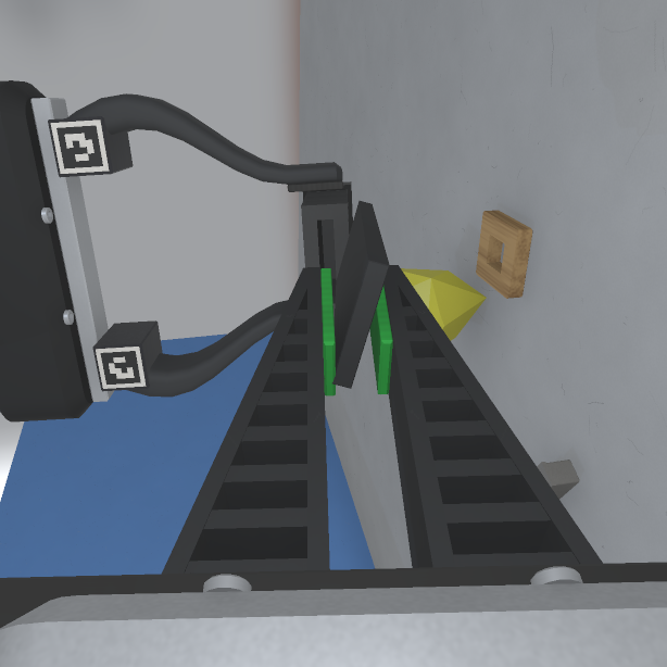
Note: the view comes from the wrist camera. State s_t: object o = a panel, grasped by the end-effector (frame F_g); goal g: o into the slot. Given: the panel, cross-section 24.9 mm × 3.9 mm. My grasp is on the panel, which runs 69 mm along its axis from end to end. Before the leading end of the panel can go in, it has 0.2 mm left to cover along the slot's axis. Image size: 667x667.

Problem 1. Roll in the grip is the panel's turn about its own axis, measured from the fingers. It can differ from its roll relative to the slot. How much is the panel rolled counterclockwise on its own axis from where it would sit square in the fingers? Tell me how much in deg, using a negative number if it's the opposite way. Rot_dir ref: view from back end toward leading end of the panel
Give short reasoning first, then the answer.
Across its leading end, its midline runs from (347,241) to (360,245)
Square in the fingers, that would run from (347,243) to (360,243)
So it's rolled about 16° clockwise
So: -16

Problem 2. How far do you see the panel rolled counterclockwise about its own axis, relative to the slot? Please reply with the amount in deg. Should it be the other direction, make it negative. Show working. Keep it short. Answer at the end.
Across its leading end, its midline runs from (347,241) to (360,245)
Matched to the slot, that would run from (347,243) to (360,243)
So it's rolled about 18° clockwise
So: -18

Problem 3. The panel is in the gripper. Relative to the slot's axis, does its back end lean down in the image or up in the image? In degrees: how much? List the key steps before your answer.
Leading end at (353,243)
50 mm back along its center line: (357,295)
If it were straight, that would be at (357,295)
The difference has a component of 0.0 px down in the image
At about 4.49 px/mm, that's 0.0 / 4.49 = 0.0 mm
Its back end leans asin(0.0 / 50) = 0° that way
So: 0 degrees

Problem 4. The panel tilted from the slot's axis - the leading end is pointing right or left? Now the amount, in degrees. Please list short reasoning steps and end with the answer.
Leading end at (353,243)
50 mm back along its center line: (357,295)
If it were straight, that would be at (357,295)
The difference has a component of 0.0 px left
At about 4.72 px/mm, that's 0.0 / 4.72 = 0.0 mm
Its back end leans asin(0.0 / 50) = 0° that way
So: 0 degrees

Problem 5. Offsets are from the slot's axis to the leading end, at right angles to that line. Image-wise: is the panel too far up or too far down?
Too far up

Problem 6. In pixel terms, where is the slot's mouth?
(327,262)

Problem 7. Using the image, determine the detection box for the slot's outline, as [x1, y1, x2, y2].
[316, 219, 337, 304]

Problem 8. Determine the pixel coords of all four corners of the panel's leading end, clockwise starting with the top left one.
(359,200), (372,203), (348,284), (336,281)

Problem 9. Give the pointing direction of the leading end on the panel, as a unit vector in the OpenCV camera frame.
[0.05, -0.33, 0.94]

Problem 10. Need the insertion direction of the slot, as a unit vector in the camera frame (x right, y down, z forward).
[0.05, -0.33, 0.94]

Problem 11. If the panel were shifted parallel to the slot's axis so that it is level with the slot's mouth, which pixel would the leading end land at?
(353,243)
